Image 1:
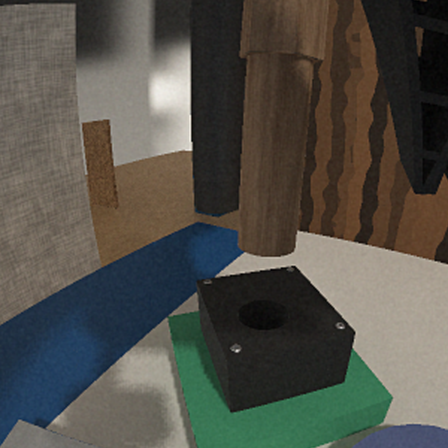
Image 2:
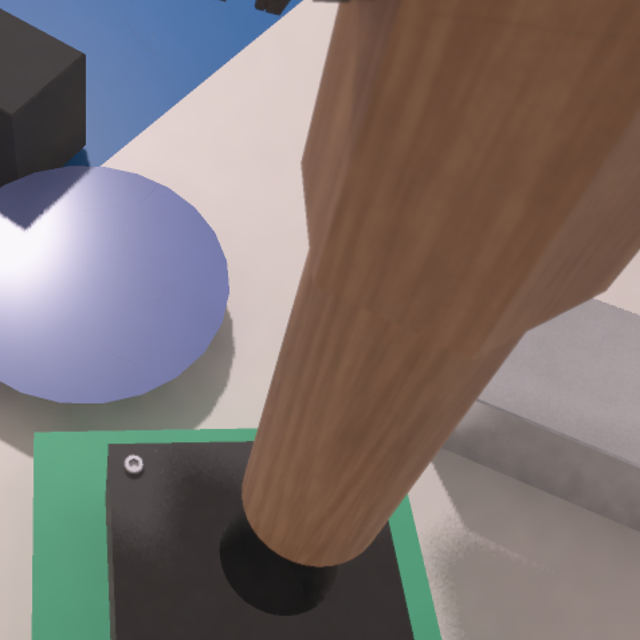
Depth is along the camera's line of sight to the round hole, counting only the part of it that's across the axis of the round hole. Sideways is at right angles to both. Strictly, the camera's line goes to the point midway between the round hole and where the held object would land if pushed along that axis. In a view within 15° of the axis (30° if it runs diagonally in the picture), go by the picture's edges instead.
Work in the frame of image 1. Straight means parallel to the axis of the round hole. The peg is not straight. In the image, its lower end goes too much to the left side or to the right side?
left
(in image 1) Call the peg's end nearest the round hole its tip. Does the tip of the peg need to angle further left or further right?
Further right
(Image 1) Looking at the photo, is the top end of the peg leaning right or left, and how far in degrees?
Right, 2.5°
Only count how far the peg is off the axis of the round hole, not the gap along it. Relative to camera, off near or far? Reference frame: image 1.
Far
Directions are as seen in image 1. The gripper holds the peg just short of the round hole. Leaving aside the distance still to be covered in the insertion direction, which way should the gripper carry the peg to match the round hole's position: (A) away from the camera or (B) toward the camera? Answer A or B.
B
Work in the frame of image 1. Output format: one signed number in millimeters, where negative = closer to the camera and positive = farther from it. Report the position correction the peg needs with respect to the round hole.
-0.8
